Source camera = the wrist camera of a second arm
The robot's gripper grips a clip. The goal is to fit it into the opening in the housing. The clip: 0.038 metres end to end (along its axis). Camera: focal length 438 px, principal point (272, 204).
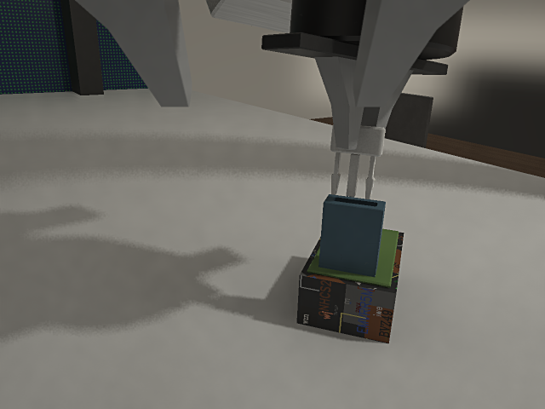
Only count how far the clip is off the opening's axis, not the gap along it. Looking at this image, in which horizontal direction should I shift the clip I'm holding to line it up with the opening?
To the right.

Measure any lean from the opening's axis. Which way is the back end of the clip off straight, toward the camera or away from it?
Away from the camera, by 7°.

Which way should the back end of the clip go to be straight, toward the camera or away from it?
Toward the camera, by 7°.
